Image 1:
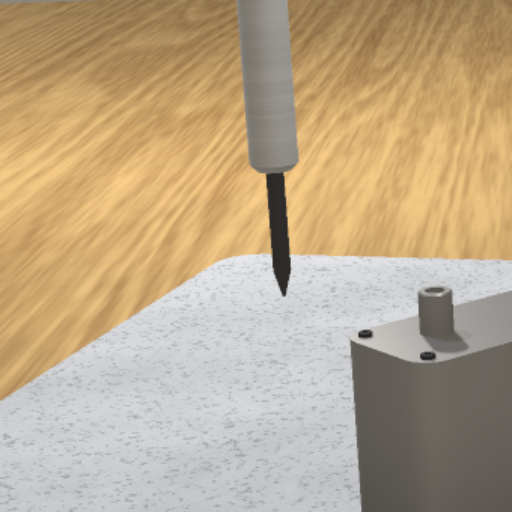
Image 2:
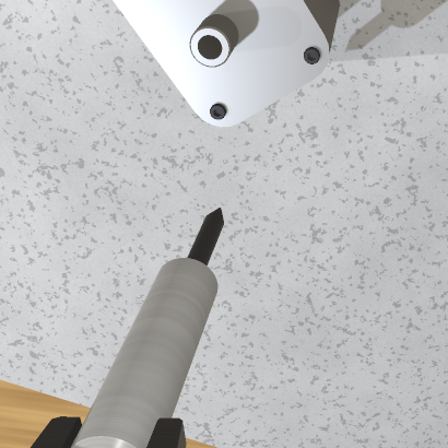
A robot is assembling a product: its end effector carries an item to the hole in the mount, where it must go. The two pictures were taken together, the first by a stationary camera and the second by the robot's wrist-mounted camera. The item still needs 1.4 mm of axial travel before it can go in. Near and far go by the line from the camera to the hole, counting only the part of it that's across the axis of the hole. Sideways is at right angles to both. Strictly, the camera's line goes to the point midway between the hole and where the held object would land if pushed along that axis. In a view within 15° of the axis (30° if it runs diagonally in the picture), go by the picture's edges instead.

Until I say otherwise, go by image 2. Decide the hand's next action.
Move the item 19.6 mm left and 37.1 mm to the near side. Then slide it straight in.
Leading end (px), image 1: (284, 296)
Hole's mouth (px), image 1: (434, 290)
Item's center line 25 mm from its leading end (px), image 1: (277, 208)
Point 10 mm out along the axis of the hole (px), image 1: (432, 255)
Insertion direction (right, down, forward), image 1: [0.04, 0.97, 0.24]
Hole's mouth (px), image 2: (209, 47)
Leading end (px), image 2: (219, 208)
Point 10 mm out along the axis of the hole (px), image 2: (201, 59)
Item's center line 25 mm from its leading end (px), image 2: (199, 255)
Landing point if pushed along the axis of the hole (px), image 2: (220, 206)
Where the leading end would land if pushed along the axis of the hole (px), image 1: (284, 301)

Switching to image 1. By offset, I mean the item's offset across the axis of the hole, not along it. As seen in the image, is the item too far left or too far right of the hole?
Too far left

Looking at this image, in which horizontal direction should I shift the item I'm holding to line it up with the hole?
To the right.
